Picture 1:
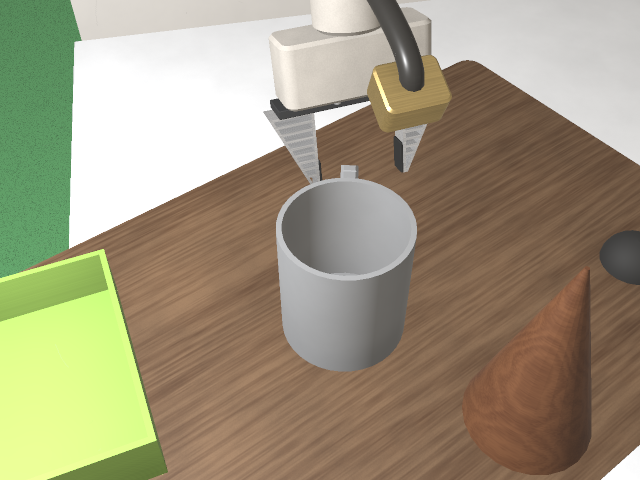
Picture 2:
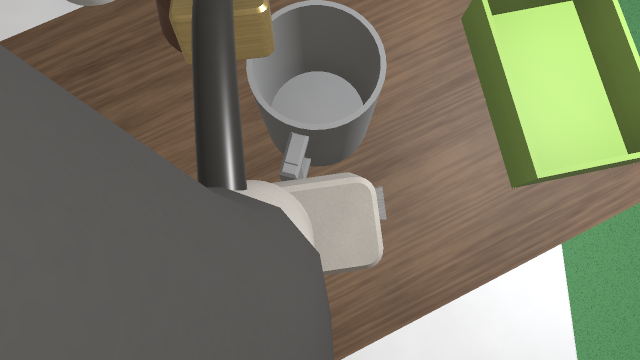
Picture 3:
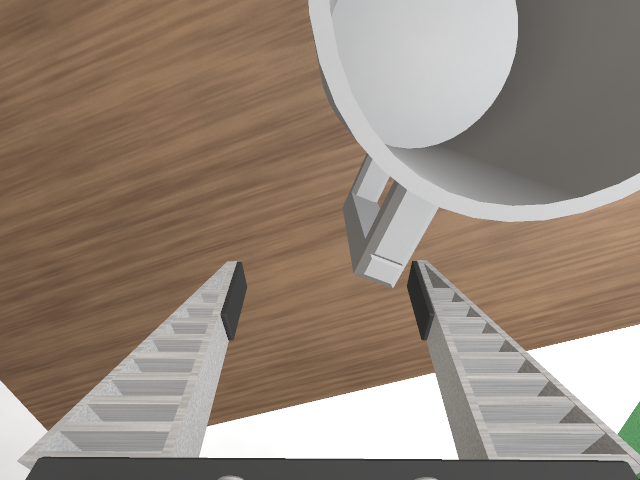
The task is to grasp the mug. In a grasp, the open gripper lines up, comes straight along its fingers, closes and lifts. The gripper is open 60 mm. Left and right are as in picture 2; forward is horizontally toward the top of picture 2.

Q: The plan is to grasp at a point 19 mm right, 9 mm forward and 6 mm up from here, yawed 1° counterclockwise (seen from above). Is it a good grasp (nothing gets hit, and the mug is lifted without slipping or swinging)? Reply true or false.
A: false
